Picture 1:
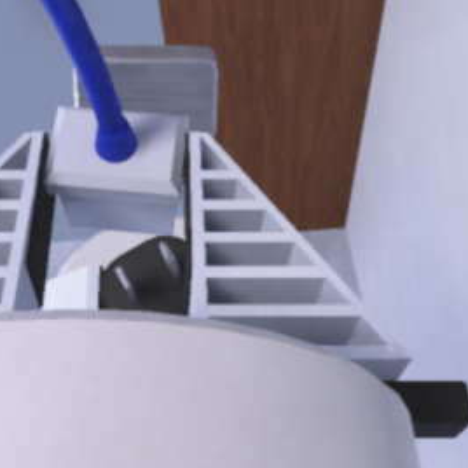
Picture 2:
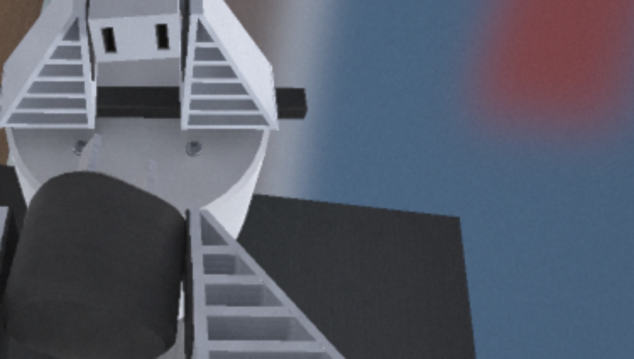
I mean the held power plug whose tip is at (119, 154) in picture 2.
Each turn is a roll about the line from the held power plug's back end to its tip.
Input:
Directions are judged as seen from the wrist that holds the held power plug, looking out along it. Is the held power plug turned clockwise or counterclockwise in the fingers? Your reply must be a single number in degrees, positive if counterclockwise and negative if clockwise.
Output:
-30
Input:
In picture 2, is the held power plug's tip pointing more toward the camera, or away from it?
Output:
away
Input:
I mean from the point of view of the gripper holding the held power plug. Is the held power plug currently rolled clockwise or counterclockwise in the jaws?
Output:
clockwise
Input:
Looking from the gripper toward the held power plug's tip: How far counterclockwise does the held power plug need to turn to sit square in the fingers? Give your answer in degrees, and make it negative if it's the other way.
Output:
+30
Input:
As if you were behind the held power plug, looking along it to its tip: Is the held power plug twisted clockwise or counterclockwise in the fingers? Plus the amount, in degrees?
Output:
clockwise, 30 degrees
